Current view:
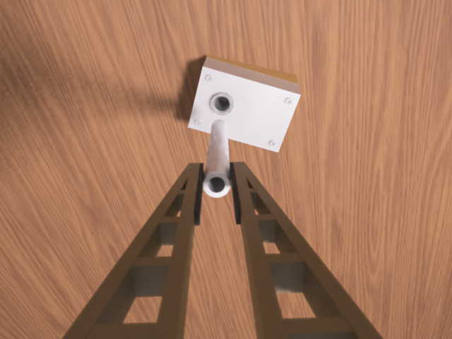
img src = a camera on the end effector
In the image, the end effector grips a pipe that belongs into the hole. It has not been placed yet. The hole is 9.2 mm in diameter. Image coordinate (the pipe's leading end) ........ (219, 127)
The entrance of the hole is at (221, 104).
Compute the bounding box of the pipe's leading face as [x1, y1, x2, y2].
[211, 119, 227, 134]

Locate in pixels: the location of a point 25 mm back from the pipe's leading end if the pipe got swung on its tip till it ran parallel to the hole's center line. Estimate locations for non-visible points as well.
(214, 148)

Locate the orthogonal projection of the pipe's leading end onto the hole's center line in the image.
(216, 127)

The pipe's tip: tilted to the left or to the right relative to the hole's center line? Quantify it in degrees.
Left, 2 deg

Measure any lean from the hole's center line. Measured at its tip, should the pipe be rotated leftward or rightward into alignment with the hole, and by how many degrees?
Rightward, 2°

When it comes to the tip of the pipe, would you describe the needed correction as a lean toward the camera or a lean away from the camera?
Toward

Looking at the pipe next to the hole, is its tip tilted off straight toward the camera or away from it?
Its tip is tilted off away from the camera.

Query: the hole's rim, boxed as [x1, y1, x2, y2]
[214, 97, 229, 111]

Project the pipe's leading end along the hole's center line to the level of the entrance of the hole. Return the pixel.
(224, 104)

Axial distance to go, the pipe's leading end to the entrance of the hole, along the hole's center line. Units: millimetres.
33 mm
